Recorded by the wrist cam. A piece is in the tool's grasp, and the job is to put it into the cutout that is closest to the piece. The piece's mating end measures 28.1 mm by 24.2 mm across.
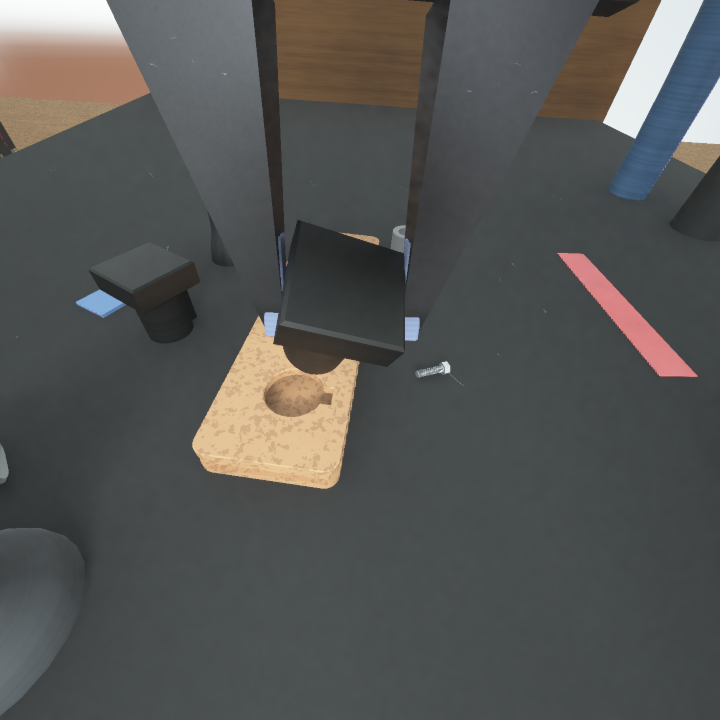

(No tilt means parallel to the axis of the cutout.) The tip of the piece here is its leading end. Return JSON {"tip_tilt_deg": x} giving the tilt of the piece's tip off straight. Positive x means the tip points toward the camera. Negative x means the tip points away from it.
{"tip_tilt_deg": -24}

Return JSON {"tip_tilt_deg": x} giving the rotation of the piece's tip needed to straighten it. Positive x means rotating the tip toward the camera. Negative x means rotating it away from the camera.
{"tip_tilt_deg": 24}

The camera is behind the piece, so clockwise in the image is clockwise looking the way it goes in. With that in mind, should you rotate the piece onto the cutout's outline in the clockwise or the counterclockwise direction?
Rotate it in the clockwise direction.

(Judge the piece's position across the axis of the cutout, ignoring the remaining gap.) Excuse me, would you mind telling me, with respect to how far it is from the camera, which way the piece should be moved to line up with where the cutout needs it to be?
Farther from the camera

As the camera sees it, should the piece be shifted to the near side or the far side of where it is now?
the far side

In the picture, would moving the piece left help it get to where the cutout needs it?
Yes

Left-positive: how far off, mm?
-10 mm

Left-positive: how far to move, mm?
10 mm

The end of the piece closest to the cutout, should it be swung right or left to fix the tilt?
It should be swung right.
